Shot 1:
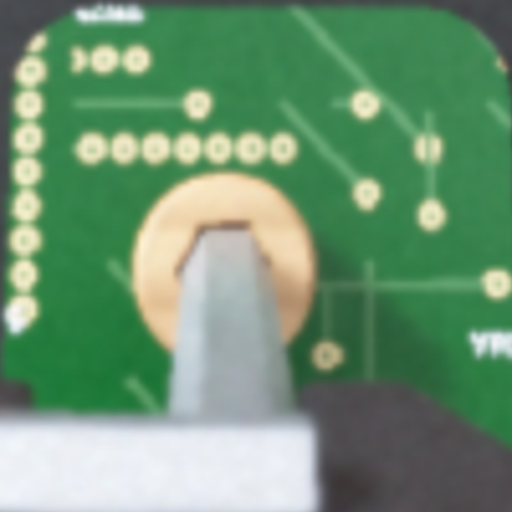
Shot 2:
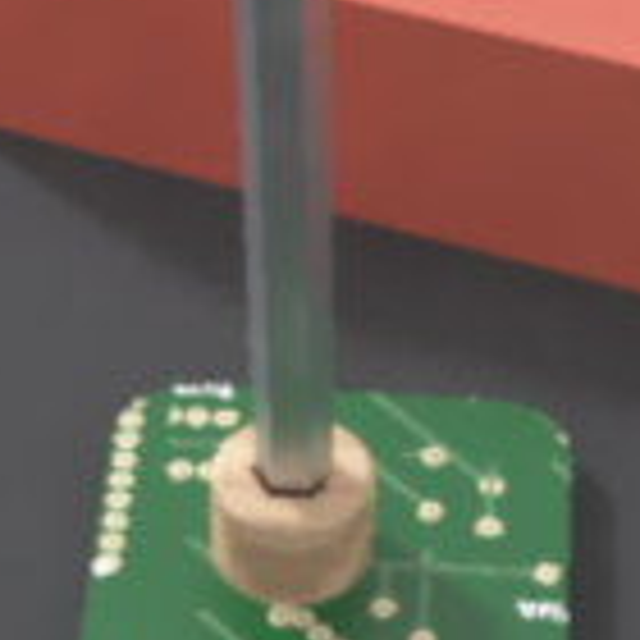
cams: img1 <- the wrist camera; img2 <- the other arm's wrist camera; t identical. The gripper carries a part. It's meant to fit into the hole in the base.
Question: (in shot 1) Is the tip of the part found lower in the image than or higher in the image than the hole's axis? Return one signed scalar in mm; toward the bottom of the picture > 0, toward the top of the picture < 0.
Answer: 0.0
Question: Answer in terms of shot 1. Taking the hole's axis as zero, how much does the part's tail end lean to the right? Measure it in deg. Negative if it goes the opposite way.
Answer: -2
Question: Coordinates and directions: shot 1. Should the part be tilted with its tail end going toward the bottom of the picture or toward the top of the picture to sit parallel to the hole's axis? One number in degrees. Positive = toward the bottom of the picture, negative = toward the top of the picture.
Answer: -6
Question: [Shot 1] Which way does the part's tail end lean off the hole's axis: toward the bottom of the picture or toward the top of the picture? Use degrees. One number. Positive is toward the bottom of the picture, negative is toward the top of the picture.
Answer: 6
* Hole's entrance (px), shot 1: (225, 270)
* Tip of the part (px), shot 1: (226, 270)
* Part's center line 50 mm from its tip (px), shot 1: (235, 480)
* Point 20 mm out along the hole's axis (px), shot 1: (244, 285)
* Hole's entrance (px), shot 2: (293, 469)
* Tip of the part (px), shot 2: (294, 464)
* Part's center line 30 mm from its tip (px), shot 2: (284, 86)
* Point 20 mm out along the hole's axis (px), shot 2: (303, 207)
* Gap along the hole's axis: 0.4 mm
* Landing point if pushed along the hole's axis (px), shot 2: (294, 468)
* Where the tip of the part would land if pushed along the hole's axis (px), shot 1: (226, 270)
